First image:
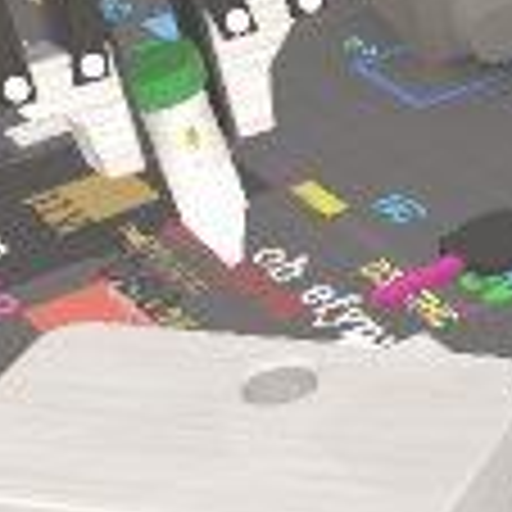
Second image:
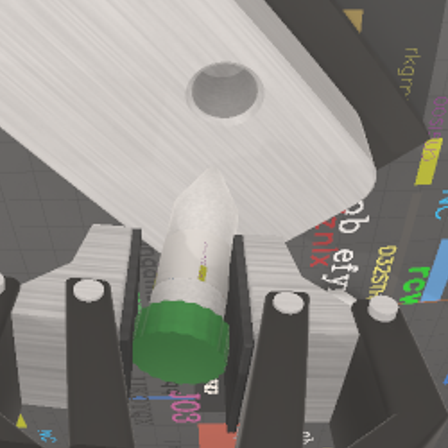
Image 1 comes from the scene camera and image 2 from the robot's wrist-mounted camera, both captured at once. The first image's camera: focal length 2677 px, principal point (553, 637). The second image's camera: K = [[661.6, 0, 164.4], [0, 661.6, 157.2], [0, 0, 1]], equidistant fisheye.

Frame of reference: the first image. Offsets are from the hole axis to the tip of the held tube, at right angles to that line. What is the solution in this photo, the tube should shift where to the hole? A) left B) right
B

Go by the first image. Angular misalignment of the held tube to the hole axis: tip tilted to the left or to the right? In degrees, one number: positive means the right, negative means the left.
8

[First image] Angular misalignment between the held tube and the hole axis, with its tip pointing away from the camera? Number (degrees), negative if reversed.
3
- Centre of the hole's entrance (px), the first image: (278, 380)
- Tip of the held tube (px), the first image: (233, 260)
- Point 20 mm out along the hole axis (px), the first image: (260, 297)
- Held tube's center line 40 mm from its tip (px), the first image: (168, 91)
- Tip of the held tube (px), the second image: (213, 173)
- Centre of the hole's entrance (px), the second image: (225, 95)
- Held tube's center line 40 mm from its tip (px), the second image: (183, 327)
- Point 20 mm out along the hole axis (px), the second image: (228, 146)
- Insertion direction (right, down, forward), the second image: [0.03, -0.65, 0.76]
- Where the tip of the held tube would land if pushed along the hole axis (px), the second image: (210, 92)
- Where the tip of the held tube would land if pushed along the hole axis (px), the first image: (261, 385)

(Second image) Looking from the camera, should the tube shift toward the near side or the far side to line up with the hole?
Far side

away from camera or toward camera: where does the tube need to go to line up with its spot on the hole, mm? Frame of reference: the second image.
away from camera, 1 mm
